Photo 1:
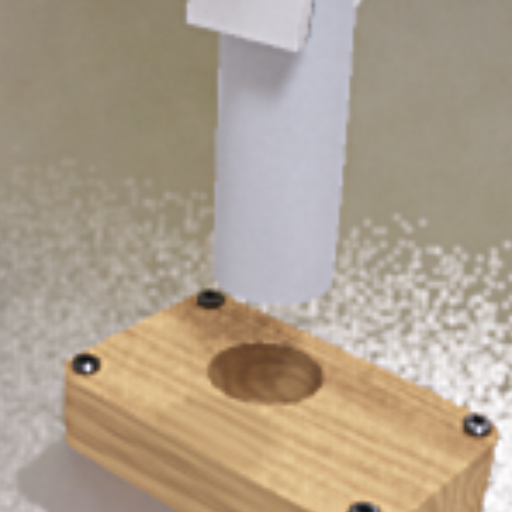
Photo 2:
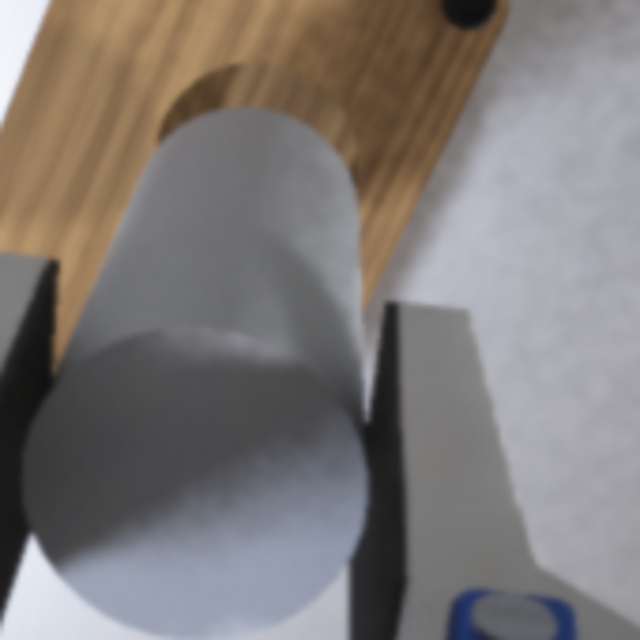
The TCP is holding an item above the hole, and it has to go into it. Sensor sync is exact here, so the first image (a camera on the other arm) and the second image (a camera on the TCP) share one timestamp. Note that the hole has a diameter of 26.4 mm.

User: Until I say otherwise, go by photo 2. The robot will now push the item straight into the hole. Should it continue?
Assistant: Yes. It's lined up and straight, so push it straight in.
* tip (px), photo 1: (272, 275)
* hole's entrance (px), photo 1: (265, 373)
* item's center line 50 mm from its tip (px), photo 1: (285, 51)
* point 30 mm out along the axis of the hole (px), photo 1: (274, 253)
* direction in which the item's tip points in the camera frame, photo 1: [0.03, 0.81, 0.58]
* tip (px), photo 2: (246, 217)
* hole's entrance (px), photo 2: (256, 162)
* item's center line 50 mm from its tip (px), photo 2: (214, 382)
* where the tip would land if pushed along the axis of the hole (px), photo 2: (256, 162)
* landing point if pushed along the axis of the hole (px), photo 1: (265, 373)
